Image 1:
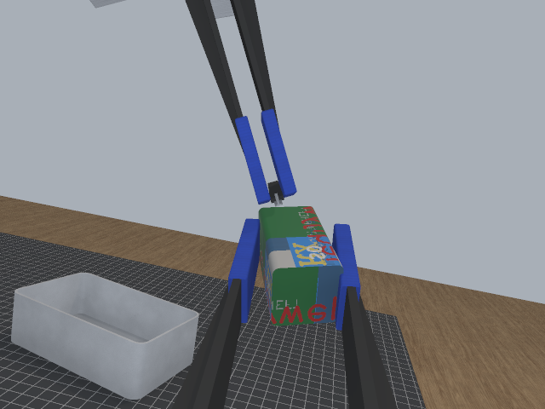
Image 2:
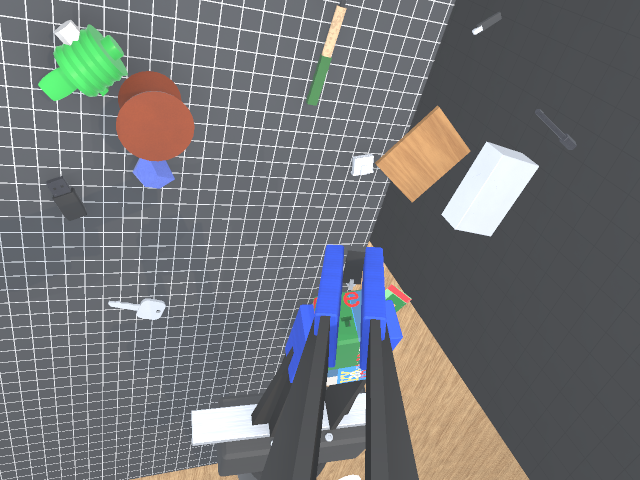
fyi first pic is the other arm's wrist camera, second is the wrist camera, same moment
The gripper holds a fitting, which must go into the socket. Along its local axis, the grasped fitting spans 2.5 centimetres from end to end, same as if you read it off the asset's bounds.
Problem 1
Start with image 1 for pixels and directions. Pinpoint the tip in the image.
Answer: [278, 203]
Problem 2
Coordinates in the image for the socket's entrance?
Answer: [285, 224]
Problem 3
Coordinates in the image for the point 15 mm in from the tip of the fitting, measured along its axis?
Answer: [275, 191]
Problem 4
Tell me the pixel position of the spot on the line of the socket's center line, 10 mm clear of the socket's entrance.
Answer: [282, 214]
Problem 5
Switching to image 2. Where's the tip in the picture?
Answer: [350, 287]
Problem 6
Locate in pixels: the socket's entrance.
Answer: [347, 321]
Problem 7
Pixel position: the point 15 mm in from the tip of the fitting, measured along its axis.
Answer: [354, 265]
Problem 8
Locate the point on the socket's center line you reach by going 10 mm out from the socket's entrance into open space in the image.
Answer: [348, 310]
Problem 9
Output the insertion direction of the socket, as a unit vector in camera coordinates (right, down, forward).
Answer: [0.00, 0.57, 0.82]
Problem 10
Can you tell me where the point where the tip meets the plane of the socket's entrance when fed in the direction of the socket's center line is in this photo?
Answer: [347, 317]
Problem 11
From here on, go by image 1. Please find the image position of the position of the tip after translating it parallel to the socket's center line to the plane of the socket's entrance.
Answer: [286, 227]
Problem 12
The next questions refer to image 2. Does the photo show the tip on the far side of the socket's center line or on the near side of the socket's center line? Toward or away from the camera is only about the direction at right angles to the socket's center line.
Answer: far side
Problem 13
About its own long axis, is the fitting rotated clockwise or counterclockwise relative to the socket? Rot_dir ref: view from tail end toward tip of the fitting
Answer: clockwise
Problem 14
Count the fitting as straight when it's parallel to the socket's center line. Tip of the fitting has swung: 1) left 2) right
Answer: 1
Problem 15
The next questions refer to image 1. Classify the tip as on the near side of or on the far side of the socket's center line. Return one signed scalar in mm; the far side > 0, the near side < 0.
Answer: 1.7
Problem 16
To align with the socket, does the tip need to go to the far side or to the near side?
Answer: near side
